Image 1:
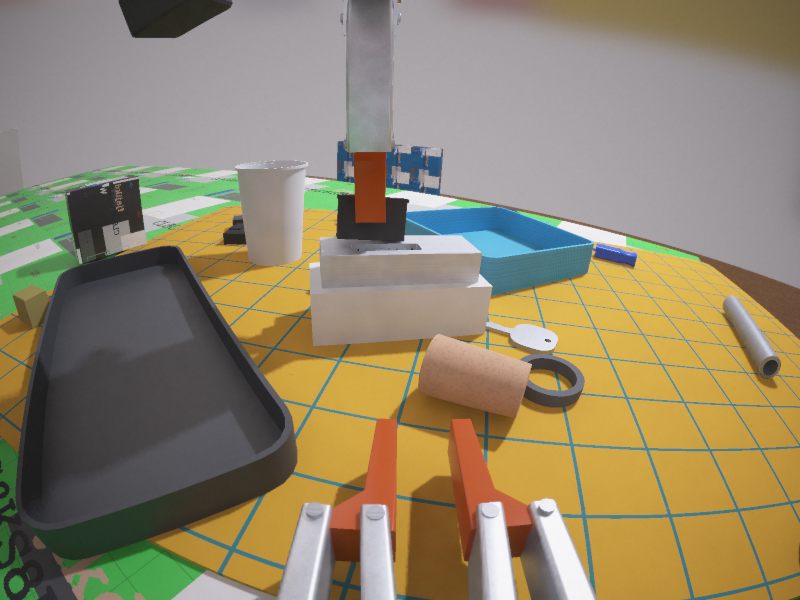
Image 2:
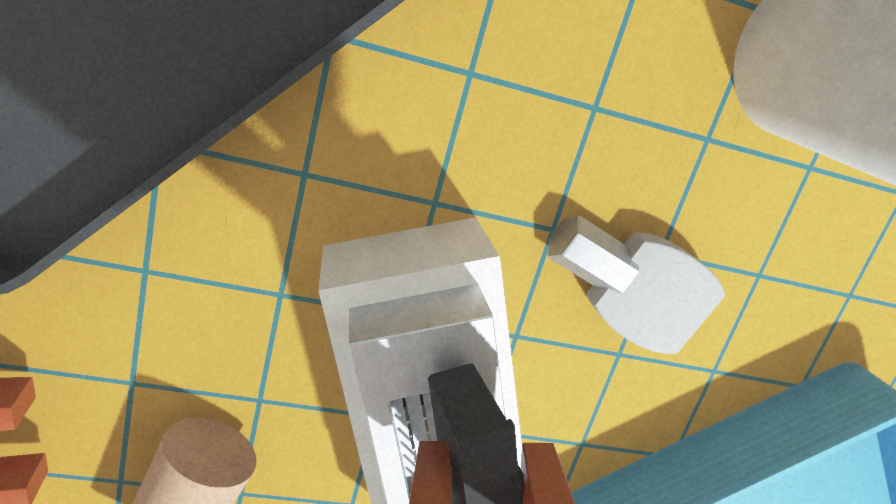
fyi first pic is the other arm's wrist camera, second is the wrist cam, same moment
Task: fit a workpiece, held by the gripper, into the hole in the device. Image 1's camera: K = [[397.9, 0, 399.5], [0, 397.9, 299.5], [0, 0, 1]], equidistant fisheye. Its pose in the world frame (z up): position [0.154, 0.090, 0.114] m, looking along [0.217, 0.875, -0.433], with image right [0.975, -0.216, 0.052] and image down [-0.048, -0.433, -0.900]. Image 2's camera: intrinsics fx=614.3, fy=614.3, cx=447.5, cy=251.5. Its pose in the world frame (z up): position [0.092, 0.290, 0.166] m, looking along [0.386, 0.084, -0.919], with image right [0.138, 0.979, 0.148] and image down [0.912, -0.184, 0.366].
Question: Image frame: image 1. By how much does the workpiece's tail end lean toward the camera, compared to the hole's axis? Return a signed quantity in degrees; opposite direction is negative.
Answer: -8.7
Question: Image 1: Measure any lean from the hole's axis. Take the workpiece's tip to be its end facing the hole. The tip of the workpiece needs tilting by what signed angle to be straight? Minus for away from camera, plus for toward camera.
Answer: -8.7°
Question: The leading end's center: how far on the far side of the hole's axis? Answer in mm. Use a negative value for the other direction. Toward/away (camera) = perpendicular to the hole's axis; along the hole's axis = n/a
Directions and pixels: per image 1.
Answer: +7.7
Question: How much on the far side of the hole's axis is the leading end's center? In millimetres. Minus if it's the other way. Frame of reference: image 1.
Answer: +7.7
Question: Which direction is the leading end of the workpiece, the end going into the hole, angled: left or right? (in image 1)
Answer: left
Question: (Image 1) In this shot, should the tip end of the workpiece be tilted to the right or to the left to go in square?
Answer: It should be tilted to the right.
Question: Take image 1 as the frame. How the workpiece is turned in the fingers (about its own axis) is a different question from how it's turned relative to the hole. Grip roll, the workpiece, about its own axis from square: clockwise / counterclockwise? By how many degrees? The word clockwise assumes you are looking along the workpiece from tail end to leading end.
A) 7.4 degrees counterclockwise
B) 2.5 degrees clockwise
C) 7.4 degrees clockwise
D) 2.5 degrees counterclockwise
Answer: A
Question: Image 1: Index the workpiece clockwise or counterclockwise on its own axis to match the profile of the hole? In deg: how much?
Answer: 1.1 degrees counterclockwise
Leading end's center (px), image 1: (369, 238)
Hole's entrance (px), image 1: (386, 247)
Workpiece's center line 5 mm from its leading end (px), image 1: (370, 229)
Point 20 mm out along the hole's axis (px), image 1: (388, 210)
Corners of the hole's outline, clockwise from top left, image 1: (350, 244), (417, 243), (422, 249), (352, 251)
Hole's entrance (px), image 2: (424, 459)
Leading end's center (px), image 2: (458, 431)
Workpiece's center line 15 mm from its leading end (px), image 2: (480, 476)
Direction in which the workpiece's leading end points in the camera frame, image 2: [-0.29, -0.39, 0.87]
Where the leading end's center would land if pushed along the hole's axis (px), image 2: (457, 426)
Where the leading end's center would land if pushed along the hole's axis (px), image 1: (369, 242)
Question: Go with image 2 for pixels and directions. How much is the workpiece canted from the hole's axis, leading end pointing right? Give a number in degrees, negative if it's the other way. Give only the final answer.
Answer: -8.1
